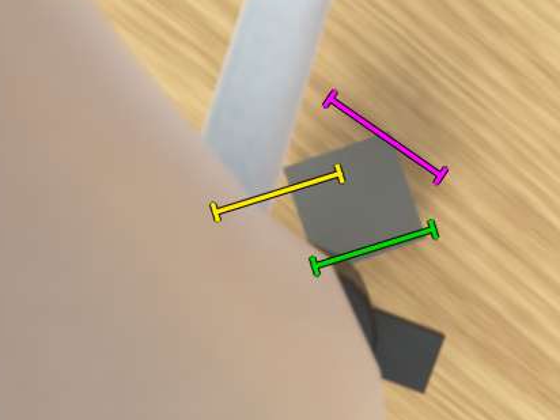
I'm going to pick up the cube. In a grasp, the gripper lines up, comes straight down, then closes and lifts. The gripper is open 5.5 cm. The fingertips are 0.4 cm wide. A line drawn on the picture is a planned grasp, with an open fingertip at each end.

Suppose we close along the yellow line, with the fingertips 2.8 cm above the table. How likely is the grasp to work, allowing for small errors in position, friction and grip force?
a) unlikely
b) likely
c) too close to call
a
